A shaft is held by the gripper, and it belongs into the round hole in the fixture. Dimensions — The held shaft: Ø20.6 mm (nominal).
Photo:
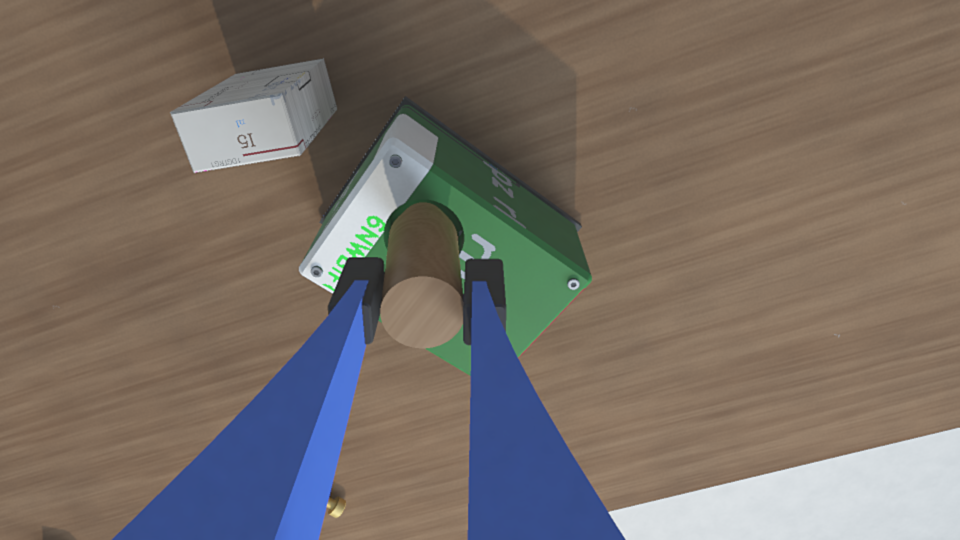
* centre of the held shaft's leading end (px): x=423, y=222
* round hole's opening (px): x=423, y=237
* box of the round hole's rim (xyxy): [383, 199, 464, 272]
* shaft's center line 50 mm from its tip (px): x=422, y=303
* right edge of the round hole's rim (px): x=463, y=244
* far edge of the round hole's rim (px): x=417, y=272
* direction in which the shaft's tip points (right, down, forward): [-0.07, -0.47, 0.88]
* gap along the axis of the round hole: 0.7 mm
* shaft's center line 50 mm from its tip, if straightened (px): x=408, y=303
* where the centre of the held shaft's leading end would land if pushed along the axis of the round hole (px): x=423, y=221
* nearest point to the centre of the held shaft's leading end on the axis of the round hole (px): x=423, y=238

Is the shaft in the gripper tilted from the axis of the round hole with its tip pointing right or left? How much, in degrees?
left, 4°

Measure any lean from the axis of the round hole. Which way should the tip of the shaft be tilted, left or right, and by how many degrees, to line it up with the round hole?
Right, 4 degrees

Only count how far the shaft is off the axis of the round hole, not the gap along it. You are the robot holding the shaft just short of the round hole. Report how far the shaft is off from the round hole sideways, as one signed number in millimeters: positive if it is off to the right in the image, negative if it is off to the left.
-1.0 mm

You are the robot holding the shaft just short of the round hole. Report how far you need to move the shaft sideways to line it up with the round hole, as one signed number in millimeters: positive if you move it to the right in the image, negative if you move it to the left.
+1.0 mm

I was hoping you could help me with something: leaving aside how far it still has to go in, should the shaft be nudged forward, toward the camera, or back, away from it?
back

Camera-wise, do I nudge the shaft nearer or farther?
farther
